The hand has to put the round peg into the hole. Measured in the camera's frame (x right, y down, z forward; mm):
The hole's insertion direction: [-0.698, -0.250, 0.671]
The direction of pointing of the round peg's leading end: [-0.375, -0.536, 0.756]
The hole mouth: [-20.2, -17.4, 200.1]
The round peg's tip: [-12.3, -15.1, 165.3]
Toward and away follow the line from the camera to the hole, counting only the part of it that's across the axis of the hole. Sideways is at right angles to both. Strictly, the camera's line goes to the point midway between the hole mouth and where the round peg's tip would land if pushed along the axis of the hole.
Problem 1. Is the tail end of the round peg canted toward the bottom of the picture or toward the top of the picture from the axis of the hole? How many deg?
down, 21 deg
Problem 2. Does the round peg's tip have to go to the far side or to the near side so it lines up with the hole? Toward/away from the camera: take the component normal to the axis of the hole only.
far side
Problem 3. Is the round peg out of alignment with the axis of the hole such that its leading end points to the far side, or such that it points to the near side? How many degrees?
far side, 14 deg
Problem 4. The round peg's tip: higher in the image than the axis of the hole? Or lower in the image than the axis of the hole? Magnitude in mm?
higher, 2 mm
